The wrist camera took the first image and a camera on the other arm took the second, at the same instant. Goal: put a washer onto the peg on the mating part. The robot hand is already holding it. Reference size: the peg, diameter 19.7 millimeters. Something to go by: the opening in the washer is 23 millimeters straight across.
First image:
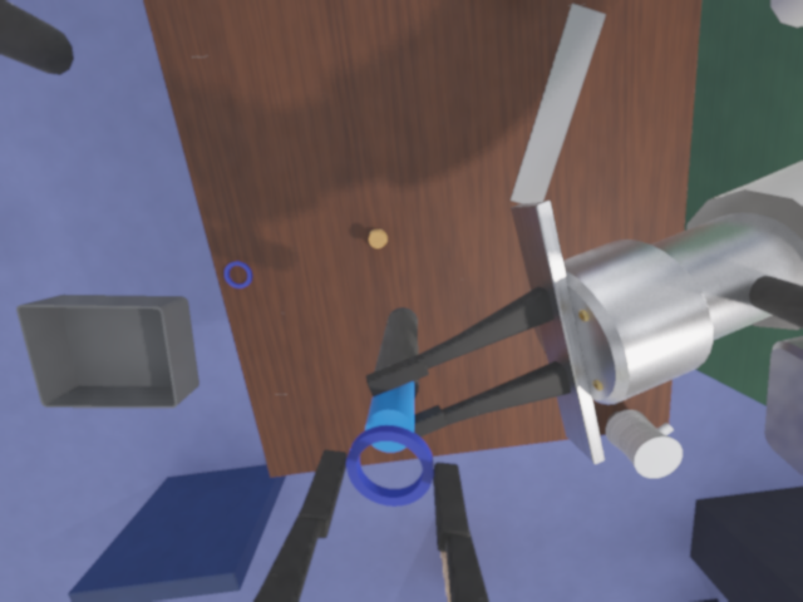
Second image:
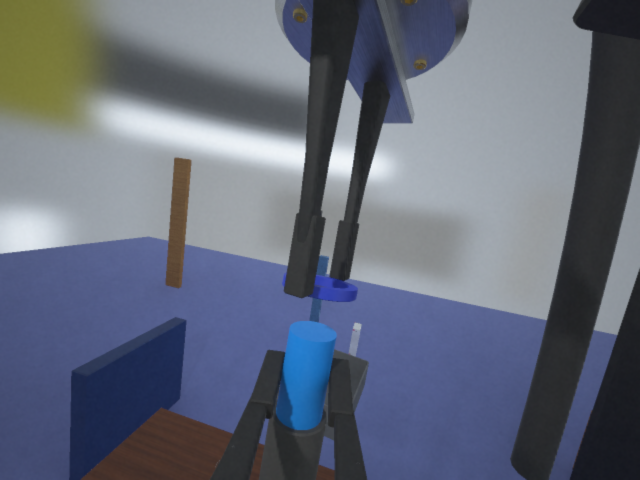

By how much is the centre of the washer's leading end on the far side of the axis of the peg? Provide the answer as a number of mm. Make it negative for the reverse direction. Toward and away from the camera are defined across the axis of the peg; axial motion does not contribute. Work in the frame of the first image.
-0.2
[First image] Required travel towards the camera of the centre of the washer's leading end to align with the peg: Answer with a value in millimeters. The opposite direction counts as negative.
-0.2
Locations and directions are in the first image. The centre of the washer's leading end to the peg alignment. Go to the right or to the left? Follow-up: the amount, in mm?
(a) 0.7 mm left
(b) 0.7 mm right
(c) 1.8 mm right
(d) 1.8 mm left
d
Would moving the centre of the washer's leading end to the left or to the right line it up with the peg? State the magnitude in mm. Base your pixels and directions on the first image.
1.8 mm left
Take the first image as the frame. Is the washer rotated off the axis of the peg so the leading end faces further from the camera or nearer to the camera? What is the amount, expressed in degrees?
1° nearer
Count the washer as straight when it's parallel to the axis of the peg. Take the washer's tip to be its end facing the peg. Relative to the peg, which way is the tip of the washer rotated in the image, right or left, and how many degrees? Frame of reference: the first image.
Right, 4 degrees
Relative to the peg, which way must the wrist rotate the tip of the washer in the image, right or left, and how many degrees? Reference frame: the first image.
Left, 4 degrees
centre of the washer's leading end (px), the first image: [391, 461]
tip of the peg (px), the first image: [389, 431]
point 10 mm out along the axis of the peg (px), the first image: [387, 447]
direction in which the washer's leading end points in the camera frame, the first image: [0.12, -0.25, 0.96]
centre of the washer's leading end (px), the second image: [319, 290]
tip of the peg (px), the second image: [313, 330]
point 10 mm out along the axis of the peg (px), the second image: [317, 307]
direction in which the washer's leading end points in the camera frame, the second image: [-0.19, 0.98, 0.01]
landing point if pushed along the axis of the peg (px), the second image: [311, 332]
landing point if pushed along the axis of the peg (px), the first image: [394, 431]
